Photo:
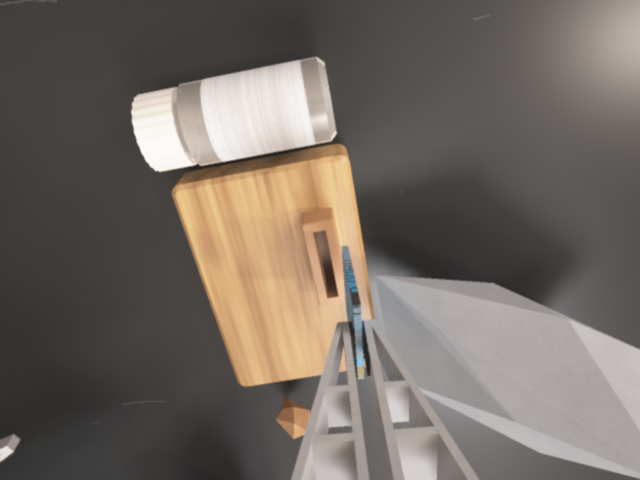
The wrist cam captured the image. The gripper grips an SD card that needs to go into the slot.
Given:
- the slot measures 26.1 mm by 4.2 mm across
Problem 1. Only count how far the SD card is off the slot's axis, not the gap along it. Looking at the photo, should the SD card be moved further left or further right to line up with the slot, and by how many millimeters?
Further left, 6.2 mm

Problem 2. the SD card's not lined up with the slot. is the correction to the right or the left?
to the left

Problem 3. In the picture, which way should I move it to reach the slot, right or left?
left

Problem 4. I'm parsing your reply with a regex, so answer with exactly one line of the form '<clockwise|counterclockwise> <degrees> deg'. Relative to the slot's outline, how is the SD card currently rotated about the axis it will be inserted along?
clockwise 6 deg
